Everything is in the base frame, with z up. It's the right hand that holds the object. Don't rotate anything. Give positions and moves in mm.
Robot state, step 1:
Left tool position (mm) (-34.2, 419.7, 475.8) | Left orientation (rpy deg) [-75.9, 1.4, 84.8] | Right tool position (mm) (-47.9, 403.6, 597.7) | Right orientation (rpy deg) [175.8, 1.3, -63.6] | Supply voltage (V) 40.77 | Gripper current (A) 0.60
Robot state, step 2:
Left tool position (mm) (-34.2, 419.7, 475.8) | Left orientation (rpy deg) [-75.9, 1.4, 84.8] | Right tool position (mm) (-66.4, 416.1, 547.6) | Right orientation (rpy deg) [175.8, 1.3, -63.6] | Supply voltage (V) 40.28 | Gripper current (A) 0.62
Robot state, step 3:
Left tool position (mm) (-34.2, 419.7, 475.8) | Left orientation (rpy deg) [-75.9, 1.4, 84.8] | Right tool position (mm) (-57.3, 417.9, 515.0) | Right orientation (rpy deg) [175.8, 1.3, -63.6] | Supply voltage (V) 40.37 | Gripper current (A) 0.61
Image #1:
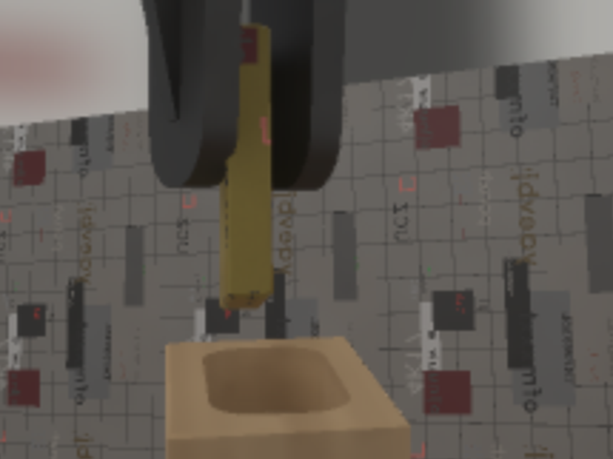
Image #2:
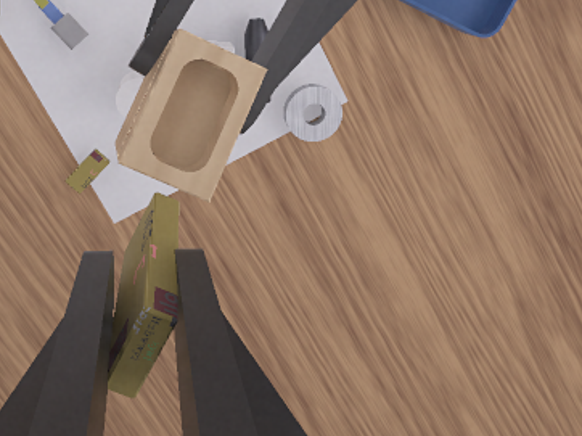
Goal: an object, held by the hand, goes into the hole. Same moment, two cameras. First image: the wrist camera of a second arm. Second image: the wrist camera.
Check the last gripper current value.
0.61 A
